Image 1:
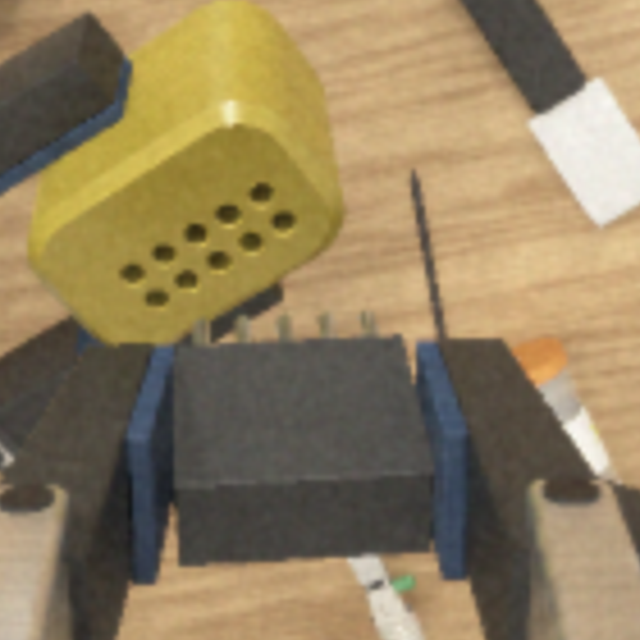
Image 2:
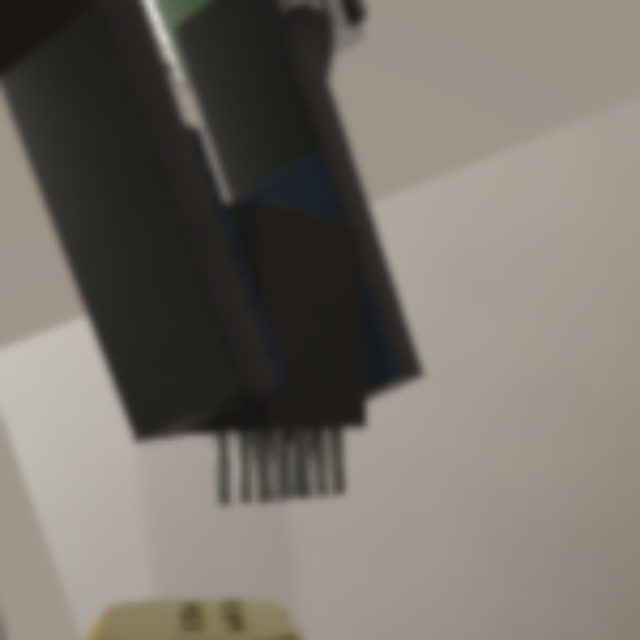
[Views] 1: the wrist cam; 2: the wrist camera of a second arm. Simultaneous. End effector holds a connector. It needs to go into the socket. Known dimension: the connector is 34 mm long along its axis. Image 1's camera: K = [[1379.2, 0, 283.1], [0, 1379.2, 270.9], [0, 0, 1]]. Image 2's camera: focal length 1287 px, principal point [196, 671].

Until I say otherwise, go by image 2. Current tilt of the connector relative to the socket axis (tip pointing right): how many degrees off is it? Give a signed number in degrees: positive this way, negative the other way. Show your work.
Tip at [283, 500]
30 mm back along its center line: [271, 251]
If it were straight, that would be at [280, 249]
The difference has a component of 8.8 px left
At about 8.29 px/mm, that's 8.8 / 8.29 = 1.1 mm
Its back end leans asin(1.1 / 30) = 2° that way, so its tip points right
Answer: 2
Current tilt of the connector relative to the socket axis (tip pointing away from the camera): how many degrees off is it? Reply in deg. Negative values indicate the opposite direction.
-2
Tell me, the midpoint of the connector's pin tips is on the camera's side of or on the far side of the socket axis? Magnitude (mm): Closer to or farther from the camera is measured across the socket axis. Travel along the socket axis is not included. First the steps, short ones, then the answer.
Image 2: tip at [283, 500], socket at [213, 616]
Image 1: tip at [285, 338], socket at [207, 249]
Let g be the gap along the axis, d the offset away from image 2's camera, and s the offset to the right in image 2
s ≈ 8.8 mm
In image 2 it looks 14.2 mm out along the axis: 0.99 g + 0.14 d = 14.2
In image 1 it looks 9.4 mm across the axis (right is positive): 0.84 d + 0.54 s = 9.4
Solving: g = 13.6 mm, d = 5.5 mm
Answer: 5.5 mm to the far side
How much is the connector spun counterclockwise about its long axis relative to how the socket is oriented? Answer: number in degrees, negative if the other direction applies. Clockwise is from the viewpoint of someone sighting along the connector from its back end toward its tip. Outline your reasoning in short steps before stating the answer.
Across its tip, its midline runs from [258, 501] to [307, 499]
Matched to the socket, that would run from [255, 502] to [310, 498]
So it's rolled about 33° clockwise
Answer: -33
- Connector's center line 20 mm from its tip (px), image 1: [296, 438]
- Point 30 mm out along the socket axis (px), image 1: [209, 394]
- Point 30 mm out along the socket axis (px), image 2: [208, 365]
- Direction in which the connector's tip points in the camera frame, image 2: [0.06, 0.99, 0.16]
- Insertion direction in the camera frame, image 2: [0.02, 0.98, 0.19]
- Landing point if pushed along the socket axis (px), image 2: [284, 608]
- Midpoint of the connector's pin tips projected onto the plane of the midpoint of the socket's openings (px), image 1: [279, 276]
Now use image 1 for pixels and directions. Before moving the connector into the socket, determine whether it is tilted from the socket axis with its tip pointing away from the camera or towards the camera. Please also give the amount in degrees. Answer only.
3° away
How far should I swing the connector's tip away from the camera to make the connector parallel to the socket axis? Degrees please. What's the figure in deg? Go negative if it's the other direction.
-3
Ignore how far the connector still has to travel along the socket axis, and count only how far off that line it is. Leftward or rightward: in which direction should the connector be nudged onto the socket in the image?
Leftward
